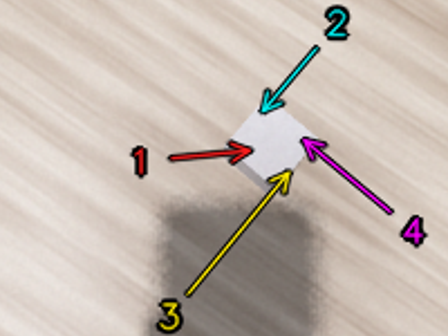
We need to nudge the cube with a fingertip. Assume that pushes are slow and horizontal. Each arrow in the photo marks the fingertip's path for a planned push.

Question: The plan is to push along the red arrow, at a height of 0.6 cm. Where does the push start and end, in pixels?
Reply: From [171, 158] to [249, 150]

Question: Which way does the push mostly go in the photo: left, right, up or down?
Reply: right

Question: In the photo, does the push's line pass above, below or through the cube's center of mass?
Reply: Through it

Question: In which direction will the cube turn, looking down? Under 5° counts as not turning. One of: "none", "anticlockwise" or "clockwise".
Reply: none
